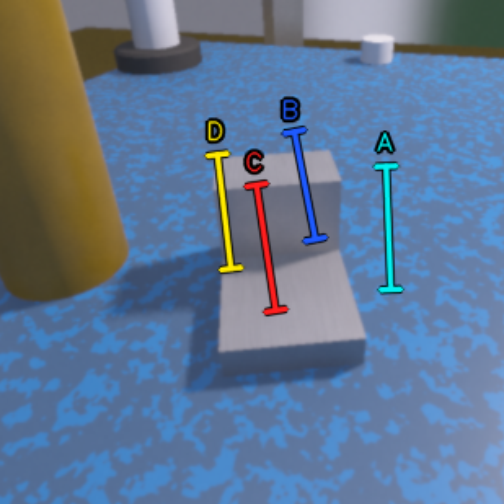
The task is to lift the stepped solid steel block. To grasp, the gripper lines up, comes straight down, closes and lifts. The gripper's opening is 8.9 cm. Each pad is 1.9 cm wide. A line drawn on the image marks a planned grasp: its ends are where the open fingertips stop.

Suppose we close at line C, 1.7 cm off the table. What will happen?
It's held firmly, and lifts cleanly.
